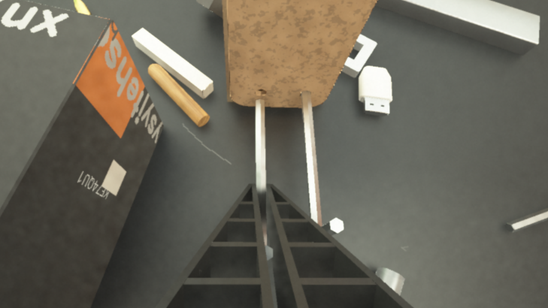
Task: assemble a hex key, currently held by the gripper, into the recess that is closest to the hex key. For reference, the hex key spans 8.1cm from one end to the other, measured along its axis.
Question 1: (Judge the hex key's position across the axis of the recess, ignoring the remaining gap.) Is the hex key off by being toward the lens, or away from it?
Away from the lens, 3.8 mm.

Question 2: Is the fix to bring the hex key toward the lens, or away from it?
Toward the lens, 3.8 mm.
